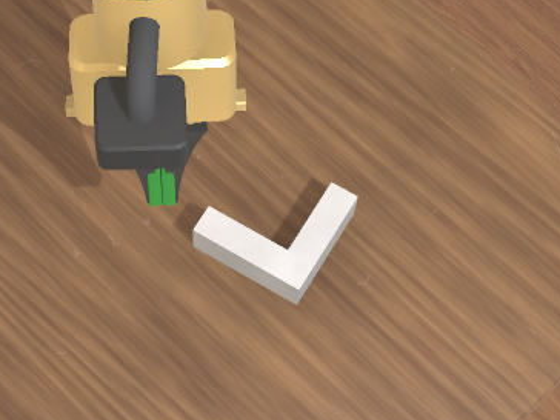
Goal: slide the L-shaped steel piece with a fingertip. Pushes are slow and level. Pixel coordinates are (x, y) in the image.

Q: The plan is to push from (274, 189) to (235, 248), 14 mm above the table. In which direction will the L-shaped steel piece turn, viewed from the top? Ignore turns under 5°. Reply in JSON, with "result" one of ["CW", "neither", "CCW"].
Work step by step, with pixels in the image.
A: In the image, it goes mostly down.
The center of mass is at (281, 245).
The push's line passes left of the center of mass.
Pushing down, left of the center of mass, turns it counterclockwise.
Answer: {"result": "CCW"}
